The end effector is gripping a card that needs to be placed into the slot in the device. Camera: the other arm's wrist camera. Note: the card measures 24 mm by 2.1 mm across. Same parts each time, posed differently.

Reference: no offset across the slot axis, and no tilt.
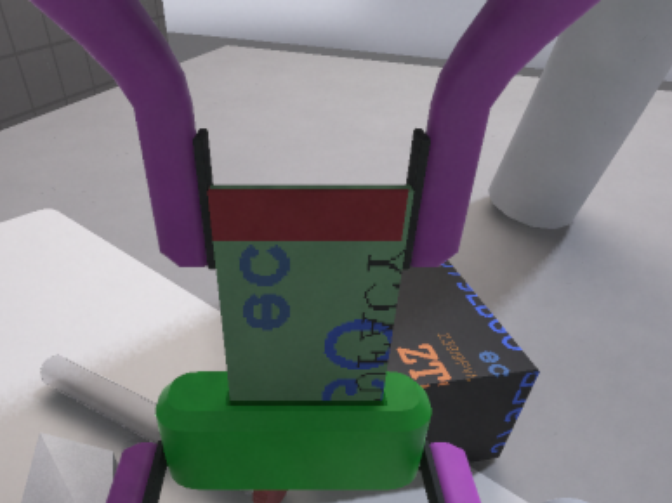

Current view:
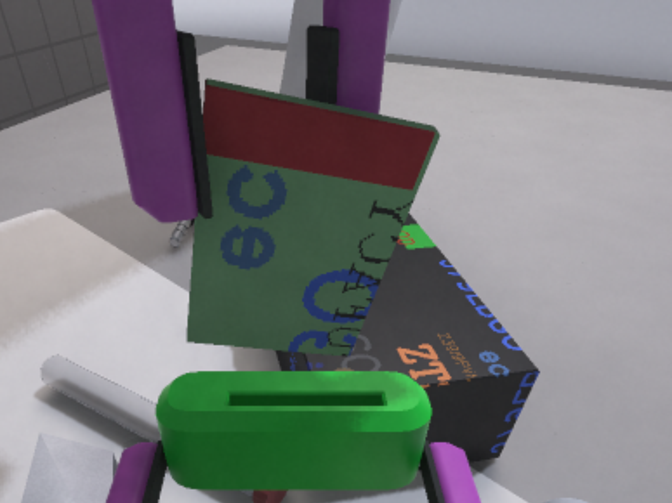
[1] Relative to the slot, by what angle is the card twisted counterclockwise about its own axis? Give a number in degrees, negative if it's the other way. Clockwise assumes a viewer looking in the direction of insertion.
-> 7
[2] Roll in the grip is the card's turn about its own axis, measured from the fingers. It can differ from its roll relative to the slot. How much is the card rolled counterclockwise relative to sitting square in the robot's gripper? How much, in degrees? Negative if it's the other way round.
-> -21
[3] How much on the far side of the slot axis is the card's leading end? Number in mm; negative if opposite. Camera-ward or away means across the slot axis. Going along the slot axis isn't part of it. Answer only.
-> -0.2
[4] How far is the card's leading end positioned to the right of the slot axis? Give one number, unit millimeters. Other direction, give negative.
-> -5.4
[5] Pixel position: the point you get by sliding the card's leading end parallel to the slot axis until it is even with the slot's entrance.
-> [272, 399]

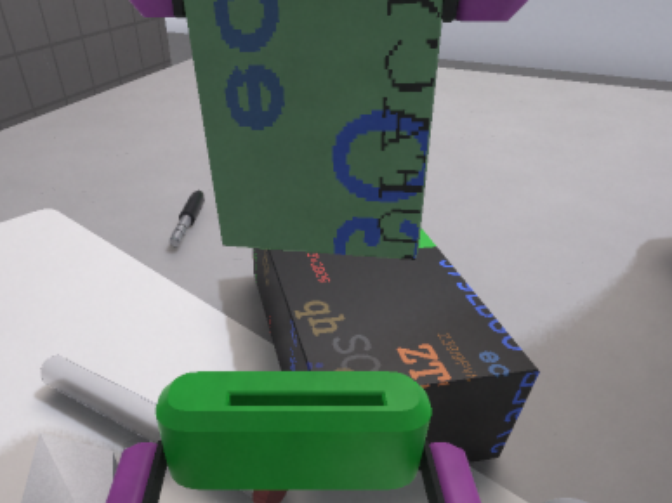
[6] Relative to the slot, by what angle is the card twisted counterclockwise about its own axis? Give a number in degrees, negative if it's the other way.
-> -18
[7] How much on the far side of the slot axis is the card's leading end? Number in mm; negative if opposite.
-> -3.1
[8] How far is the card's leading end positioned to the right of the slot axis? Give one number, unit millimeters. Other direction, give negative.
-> 0.9
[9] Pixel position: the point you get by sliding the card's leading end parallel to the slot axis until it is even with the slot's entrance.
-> [311, 411]

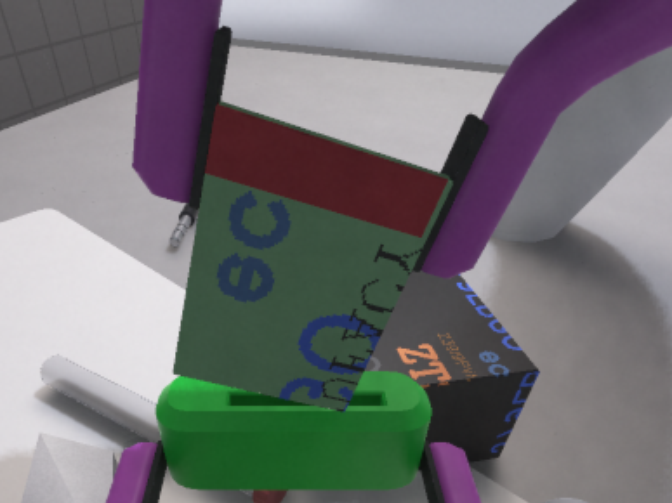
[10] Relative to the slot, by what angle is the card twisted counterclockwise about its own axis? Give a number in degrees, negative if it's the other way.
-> 0
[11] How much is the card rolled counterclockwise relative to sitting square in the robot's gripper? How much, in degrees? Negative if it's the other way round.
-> 0
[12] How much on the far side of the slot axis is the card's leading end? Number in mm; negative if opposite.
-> -7.8
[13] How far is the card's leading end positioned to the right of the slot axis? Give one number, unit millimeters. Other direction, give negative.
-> -6.6
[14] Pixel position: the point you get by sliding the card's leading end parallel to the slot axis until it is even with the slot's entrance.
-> [263, 432]

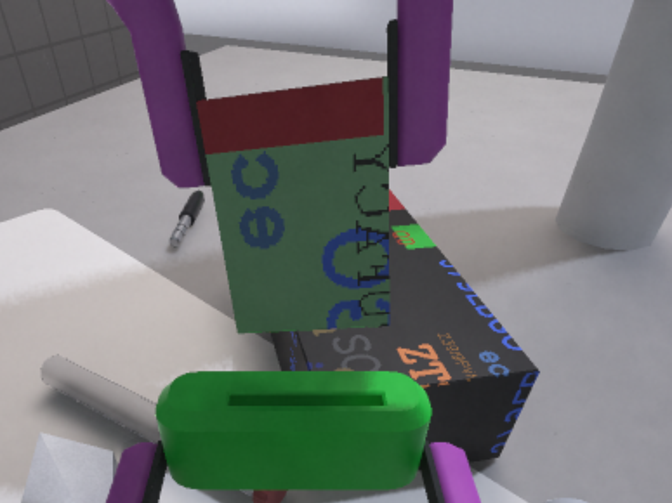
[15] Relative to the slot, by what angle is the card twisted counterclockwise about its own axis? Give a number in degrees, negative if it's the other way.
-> -7
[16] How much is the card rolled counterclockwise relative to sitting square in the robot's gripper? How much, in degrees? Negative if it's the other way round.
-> 0
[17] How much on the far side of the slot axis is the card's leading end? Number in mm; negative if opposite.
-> 6.9
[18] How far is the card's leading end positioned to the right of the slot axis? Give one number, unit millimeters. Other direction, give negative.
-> 0.7
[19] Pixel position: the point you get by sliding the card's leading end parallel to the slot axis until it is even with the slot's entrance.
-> [311, 372]

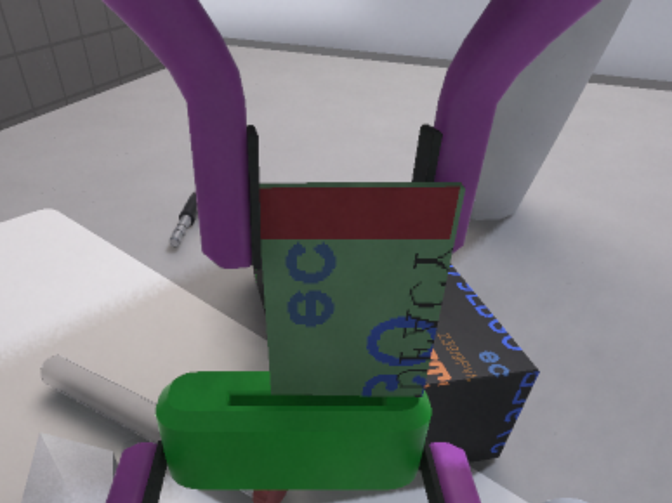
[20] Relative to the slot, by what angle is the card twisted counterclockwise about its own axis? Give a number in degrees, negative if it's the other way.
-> -3
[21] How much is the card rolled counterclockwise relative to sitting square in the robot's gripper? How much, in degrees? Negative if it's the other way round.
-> -10
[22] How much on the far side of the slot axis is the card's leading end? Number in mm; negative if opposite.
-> 1.5
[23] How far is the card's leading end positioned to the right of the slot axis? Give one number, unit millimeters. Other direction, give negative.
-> 6.3
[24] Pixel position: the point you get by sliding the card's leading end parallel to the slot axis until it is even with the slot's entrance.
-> [345, 394]
